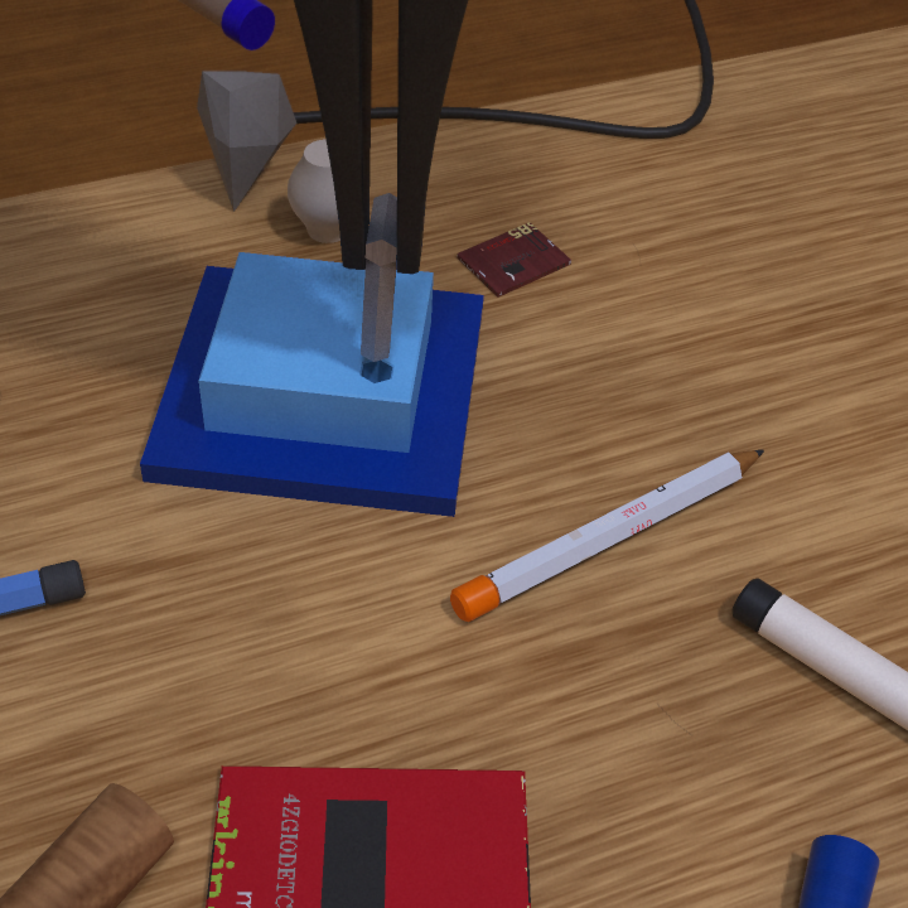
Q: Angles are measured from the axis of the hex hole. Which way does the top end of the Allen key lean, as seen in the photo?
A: Right
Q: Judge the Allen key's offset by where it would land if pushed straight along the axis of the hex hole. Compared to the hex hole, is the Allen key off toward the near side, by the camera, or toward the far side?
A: Toward the far side, 0.9 mm.
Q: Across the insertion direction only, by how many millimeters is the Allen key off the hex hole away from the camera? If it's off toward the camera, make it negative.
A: +0.9 mm
